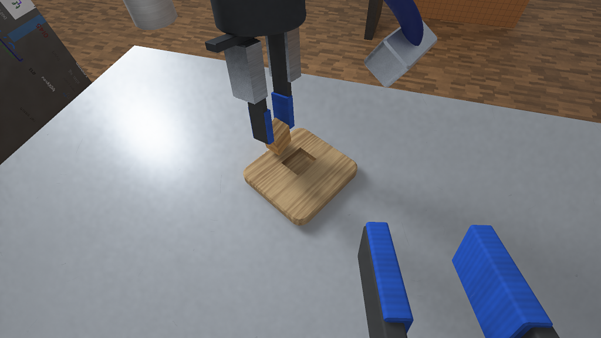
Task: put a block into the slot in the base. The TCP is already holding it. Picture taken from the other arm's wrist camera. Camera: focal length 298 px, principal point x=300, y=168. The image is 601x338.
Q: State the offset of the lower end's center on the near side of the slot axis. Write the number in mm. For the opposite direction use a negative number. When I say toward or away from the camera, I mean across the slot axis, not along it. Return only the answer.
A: -21.1
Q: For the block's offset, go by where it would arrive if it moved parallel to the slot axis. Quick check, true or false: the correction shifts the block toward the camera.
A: True
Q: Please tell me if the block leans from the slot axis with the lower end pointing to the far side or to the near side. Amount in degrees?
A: 13° to the far side
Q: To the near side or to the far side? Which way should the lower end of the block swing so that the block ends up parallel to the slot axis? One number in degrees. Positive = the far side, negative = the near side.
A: -13
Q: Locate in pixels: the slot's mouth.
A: x=298, y=160
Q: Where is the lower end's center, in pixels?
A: x=279, y=144
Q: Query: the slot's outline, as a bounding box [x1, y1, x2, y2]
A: [281, 147, 316, 175]
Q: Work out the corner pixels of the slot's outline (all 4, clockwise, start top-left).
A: x=281, y=162, x=300, y=147, x=316, y=158, x=297, y=175
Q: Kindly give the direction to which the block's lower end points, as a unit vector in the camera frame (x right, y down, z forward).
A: [0.04, 0.38, 0.92]
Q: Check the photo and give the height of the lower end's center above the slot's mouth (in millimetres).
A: 5.3
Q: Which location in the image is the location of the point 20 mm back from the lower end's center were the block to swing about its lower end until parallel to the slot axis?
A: x=276, y=131
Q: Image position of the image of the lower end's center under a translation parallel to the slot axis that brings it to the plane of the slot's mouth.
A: x=279, y=147
